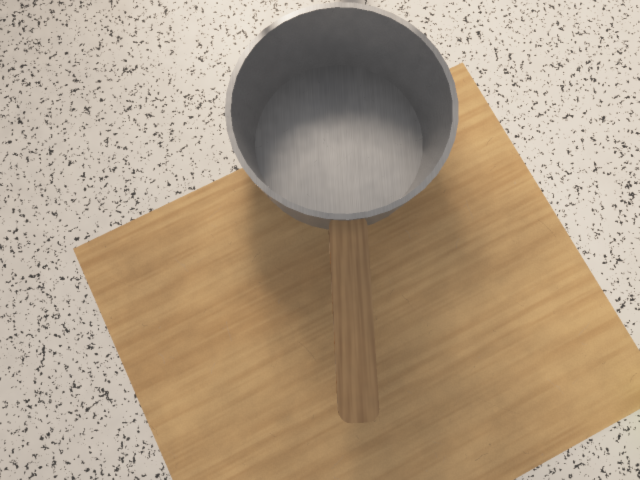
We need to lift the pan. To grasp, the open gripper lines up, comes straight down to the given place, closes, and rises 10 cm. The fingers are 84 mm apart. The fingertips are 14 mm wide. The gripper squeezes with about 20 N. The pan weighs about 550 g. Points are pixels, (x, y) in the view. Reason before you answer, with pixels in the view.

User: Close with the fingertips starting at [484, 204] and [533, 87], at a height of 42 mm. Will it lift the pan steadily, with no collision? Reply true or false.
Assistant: Way in: clear.
Between the pads: nothing. They close 25 mm to the side of it.
Answer: false
